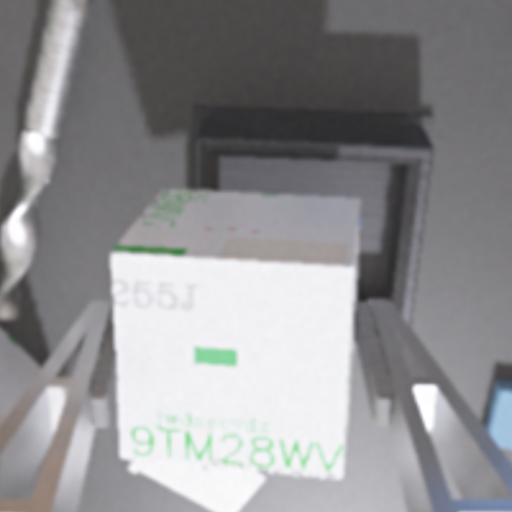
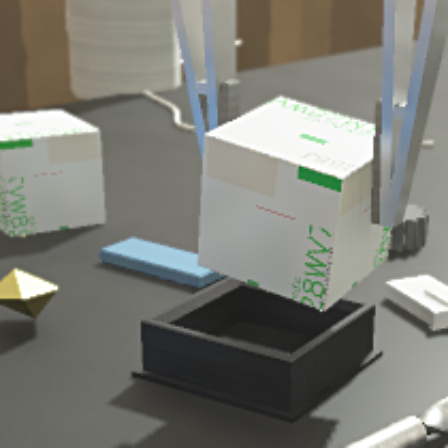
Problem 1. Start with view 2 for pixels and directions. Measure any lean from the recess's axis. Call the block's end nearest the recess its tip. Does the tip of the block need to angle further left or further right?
Further right

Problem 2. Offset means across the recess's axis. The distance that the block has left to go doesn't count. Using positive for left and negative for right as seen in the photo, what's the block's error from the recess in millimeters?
-8.2 mm

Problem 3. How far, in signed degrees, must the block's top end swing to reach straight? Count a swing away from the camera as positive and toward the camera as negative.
+7.8°

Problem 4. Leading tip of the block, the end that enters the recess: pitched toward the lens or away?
Away

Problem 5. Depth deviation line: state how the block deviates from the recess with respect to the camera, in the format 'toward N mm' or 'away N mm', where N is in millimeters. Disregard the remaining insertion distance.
toward 4.7 mm

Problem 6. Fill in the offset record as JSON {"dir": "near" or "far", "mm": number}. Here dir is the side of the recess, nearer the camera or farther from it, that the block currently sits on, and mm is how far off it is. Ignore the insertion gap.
{"dir": "near", "mm": 4.7}

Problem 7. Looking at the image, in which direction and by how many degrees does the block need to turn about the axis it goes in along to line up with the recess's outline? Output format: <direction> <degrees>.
clockwise 2.2

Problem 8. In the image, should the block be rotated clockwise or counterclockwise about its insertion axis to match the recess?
clockwise
